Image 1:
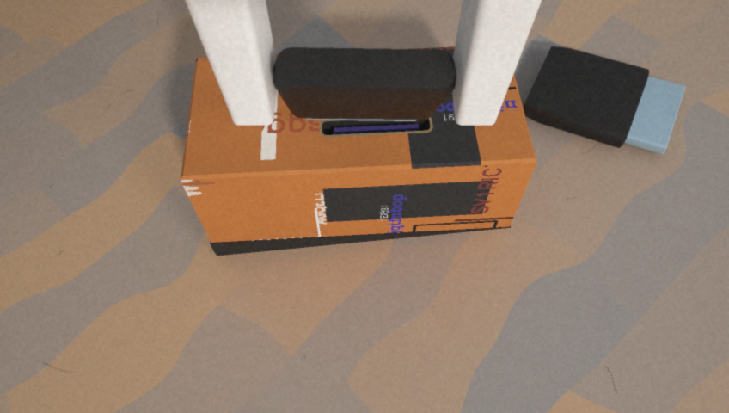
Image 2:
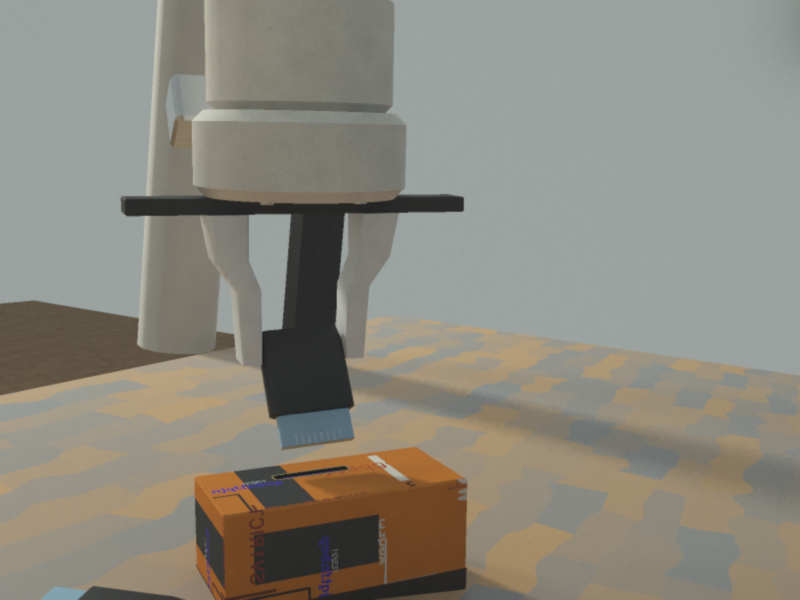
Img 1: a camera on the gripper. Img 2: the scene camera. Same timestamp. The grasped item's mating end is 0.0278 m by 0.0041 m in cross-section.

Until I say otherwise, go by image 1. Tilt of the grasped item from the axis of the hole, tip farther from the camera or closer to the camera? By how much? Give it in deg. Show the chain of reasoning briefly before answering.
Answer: If it were straight, the grasped item would be seen about 40° from end-on
It's seen about 9° from end-on
Its back end leans 40 - 9 = 31° closer to the camera, so its tip points farther from the camera
=> Farther, 31 deg
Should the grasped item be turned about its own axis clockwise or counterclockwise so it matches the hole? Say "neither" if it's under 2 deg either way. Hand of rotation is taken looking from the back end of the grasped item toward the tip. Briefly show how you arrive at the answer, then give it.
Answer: Across its tip, its midline runs from [304, 111] to [418, 113]
Matched to the hole, that would run from [304, 115] to [418, 109]
So it's rolled about 3° clockwise
=> Counterclockwise
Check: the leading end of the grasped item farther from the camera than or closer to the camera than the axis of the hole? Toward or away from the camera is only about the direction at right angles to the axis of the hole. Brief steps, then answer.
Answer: Image 1: tip at [361, 112], hole at [376, 125]
Image 2: tip at [318, 444], hole at [311, 472]
Let g be the gap along the axis, d the offset away from image 1's camera, and s the offset to the right in image 1
s ≈ -3.7 mm
In image 1 it looks 3.2 mm out along the axis: 0.63 g + 0.78 d + 0.01 s = 3.2
In image 2 it looks 10.3 mm out along the axis: 0.94 g - 0.32 d - 0.09 s = 10.3
Solving: g = 9.4 mm, d = -3.5 mm
=> Closer
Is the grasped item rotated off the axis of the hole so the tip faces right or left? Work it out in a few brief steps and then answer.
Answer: Tip at [361, 112]
30 mm back along its center line: [363, 86]
If it were straight, that would be at [360, 15]
The difference has a component of 4.2 px right
At about 5.09 px/mm, that's 4.2 / 5.09 = 0.8 mm
Its back end leans asin(0.8 / 30) = 2° that way, so its tip points left
=> Left
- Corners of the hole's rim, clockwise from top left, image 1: [321, 121], [428, 116], [430, 130], [322, 135]
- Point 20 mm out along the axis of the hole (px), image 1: [377, 71]
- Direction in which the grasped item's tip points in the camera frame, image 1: [-0.03, 0.02, 1.00]
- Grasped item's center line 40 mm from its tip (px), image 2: [299, 342]
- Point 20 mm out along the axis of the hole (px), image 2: [310, 419]
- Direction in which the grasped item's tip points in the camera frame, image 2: [0.20, 0.93, -0.32]
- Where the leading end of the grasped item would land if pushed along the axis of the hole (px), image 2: [318, 468]
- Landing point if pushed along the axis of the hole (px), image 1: [361, 136]
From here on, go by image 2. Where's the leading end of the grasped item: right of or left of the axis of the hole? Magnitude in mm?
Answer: Right, 2.6 mm
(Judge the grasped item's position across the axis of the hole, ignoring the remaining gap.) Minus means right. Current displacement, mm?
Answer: -2.6 mm
